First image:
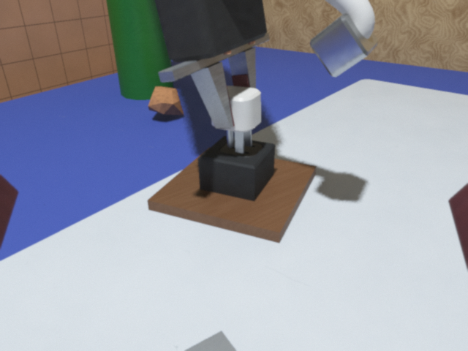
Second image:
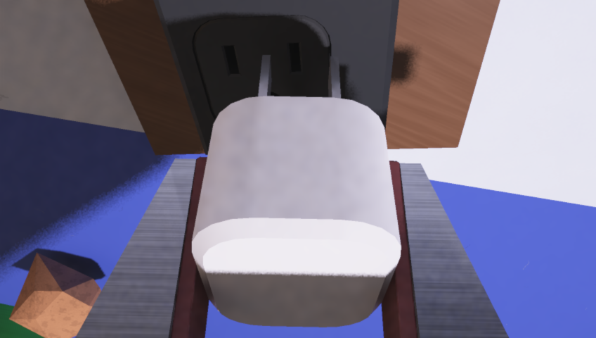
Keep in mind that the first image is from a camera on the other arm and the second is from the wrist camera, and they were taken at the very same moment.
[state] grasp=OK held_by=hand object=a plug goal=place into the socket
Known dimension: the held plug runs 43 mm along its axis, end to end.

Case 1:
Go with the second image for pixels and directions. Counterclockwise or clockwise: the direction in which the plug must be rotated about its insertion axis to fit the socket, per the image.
counterclockwise

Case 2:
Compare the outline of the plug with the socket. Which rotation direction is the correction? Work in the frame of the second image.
Counterclockwise

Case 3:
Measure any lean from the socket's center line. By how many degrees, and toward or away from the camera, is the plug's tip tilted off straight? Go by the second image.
2 degrees, toward the camera.

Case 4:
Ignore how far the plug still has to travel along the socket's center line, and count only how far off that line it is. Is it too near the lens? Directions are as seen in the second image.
Yes

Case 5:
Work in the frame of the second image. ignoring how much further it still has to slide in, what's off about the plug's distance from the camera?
it's too close

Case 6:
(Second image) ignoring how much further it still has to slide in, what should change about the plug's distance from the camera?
make it farther

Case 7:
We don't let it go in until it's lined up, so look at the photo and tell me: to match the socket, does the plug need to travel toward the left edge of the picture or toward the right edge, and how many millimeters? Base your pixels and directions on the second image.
Toward the left edge, 7 mm

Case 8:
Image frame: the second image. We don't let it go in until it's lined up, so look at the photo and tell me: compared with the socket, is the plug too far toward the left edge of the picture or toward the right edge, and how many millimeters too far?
Toward the right edge, 7 mm

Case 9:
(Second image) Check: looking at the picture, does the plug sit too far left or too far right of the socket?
Too far right
